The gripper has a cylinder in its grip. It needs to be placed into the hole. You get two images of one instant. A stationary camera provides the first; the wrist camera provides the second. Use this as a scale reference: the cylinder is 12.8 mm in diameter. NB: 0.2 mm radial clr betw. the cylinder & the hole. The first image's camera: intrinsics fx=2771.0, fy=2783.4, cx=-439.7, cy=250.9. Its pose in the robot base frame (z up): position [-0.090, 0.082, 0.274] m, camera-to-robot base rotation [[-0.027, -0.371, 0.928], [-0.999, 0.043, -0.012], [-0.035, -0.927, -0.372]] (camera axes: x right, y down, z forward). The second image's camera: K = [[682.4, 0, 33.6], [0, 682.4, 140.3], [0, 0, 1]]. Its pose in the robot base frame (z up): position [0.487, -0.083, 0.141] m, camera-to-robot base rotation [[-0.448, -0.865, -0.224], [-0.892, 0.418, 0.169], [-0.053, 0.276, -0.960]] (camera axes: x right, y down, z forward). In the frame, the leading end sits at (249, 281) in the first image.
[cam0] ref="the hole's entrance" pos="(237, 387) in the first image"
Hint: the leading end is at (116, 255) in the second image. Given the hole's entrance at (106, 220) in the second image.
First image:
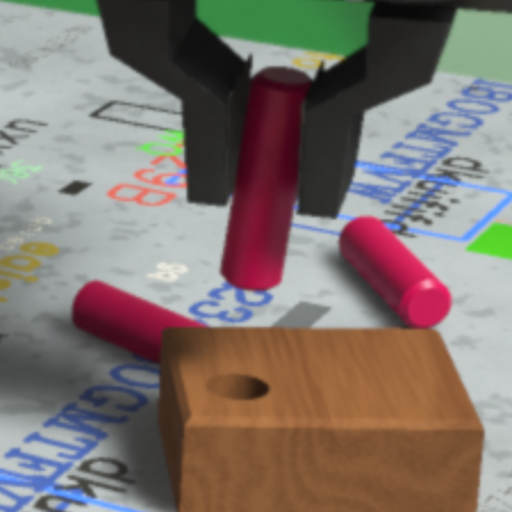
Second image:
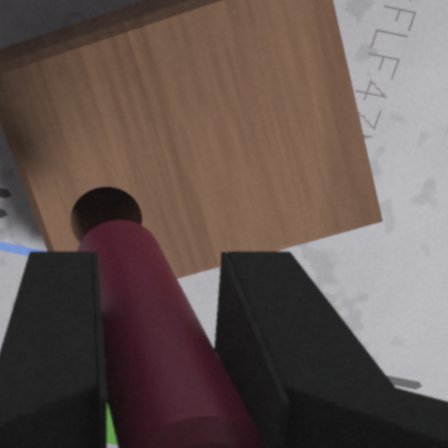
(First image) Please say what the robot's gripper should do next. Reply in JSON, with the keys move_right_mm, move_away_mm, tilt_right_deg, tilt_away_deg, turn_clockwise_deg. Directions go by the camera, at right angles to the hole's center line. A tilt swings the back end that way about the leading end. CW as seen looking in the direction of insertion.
{"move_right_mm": -1.1, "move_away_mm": -3.6, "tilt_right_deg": -6, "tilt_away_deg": 1, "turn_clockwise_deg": 0}
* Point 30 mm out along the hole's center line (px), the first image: (245, 255)
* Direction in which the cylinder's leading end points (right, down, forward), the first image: [-0.06, 0.91, 0.41]
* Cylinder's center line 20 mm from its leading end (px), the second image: (143, 326)
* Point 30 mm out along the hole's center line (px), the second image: (116, 302)
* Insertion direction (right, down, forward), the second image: [0.05, -0.28, 0.96]
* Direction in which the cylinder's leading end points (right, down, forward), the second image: [-0.05, -0.28, 0.96]
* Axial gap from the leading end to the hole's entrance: 23 mm
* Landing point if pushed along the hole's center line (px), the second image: (108, 201)
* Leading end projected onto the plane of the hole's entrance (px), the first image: (243, 380)
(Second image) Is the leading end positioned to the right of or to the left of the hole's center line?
Right
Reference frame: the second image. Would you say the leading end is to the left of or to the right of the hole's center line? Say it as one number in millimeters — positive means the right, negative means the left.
+1
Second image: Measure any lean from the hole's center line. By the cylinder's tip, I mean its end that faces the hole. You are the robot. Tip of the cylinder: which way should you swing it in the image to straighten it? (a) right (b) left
a
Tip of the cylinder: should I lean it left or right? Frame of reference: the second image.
Right.
